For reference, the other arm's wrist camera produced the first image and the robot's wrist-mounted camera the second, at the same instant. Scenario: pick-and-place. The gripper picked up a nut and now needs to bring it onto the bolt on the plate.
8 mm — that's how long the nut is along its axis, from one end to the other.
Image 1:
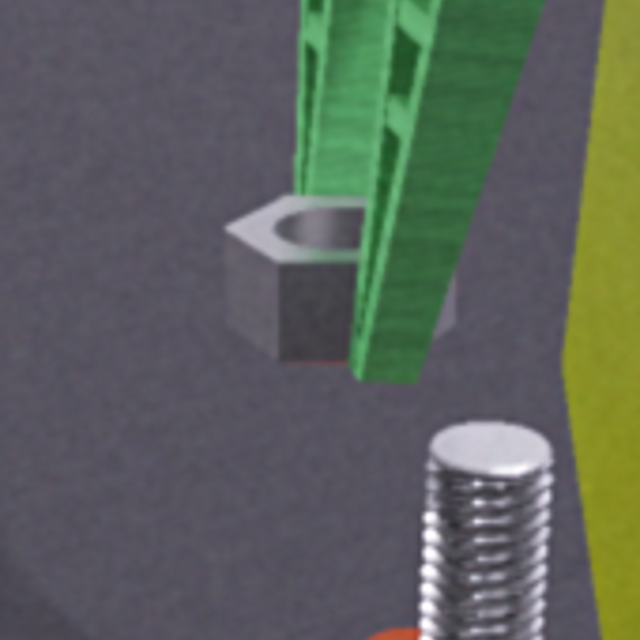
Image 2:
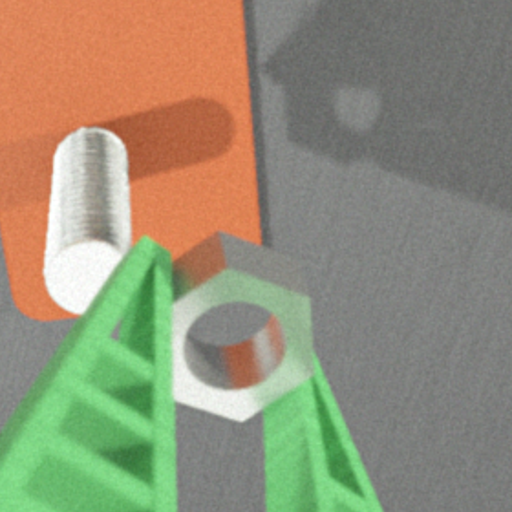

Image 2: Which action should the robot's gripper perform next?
Move the nut 14.9 mm left and 0.8 mm towards the camera. Then push it straight on.
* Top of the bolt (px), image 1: [490, 445]
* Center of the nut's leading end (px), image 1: [340, 328]
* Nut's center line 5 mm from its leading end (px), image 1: [340, 269]
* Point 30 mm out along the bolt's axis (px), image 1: [508, 71]
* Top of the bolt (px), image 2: [88, 279]
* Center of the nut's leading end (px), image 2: [225, 303]
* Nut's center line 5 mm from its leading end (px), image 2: [230, 328]
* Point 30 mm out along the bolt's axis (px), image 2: [83, 453]
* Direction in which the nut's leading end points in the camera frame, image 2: [-0.11, -0.38, 0.92]
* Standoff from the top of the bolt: 6.3 mm
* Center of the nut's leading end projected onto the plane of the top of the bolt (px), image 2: [220, 274]
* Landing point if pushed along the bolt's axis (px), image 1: [338, 400]
